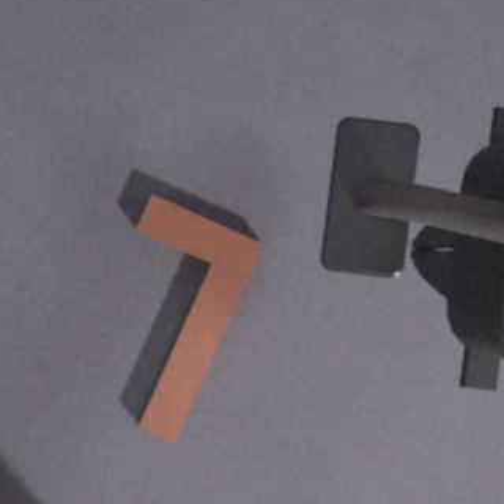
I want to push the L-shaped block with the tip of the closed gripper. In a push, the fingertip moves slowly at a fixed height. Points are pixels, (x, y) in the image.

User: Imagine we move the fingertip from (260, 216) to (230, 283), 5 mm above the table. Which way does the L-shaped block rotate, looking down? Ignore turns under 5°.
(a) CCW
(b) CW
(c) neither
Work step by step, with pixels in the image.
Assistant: In the image, it goes mostly down.
The center of mass is at (195, 305).
The push's line passes right of the center of mass.
Pushing down, right of the center of mass, turns it clockwise.
Answer: b
